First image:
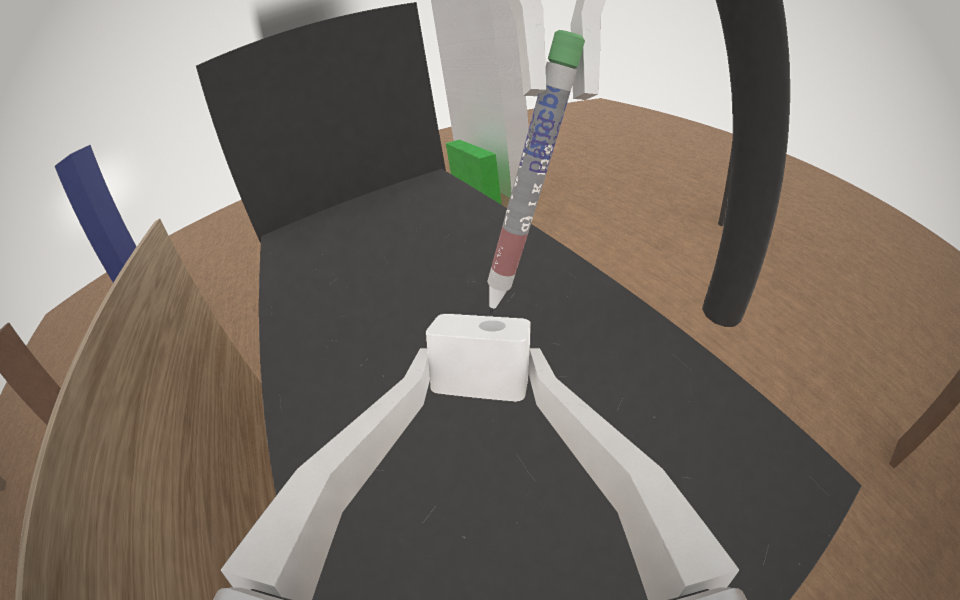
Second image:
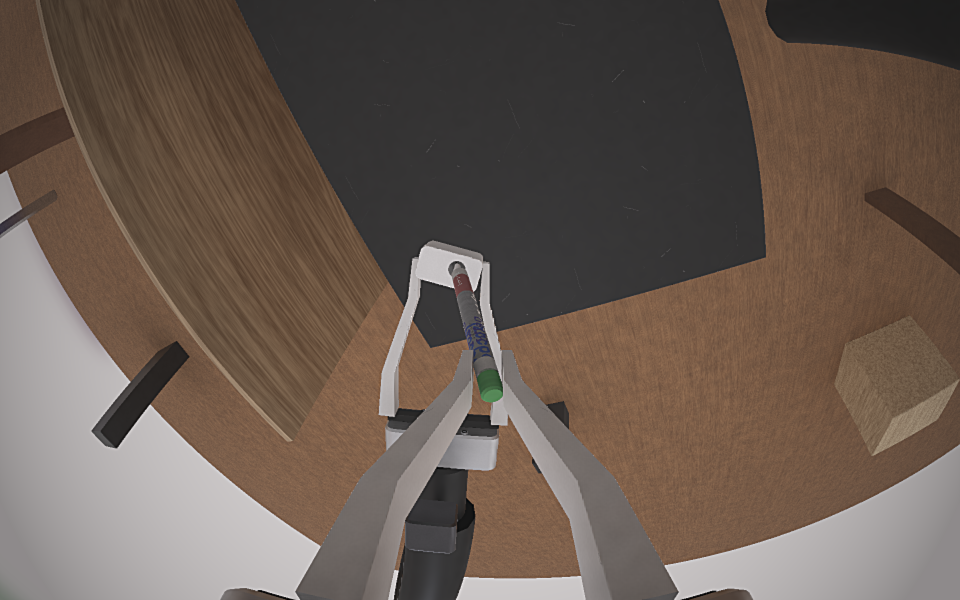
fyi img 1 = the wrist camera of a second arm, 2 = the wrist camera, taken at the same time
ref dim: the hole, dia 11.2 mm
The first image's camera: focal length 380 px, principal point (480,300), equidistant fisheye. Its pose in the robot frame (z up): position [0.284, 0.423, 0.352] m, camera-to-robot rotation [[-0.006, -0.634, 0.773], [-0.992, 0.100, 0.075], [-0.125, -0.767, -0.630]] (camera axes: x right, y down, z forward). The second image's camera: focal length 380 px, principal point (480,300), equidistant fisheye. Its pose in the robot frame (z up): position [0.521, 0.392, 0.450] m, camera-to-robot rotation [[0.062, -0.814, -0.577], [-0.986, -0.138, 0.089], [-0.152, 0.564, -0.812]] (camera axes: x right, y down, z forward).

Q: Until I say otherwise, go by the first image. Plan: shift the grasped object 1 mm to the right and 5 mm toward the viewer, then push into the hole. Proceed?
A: No. Tilt the grasped object's tail end 13° to the left and 17° away from the viewer, pivoting on its leading end. Then make that move, and push it straight in.
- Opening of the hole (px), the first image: (492,325)
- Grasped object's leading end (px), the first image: (490,313)
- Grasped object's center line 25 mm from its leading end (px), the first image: (505,263)
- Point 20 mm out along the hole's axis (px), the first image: (492,278)
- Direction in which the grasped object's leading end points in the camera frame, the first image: [-0.21, 0.78, 0.59]
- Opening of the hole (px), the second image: (456,269)
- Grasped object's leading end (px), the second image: (456,262)
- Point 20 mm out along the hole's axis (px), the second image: (454,276)
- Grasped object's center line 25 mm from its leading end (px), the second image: (461,283)
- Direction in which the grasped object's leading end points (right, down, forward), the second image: [-0.18, -0.55, 0.81]
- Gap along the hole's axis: 4 mm
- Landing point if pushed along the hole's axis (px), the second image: (456,261)
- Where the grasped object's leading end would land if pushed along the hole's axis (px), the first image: (490,320)
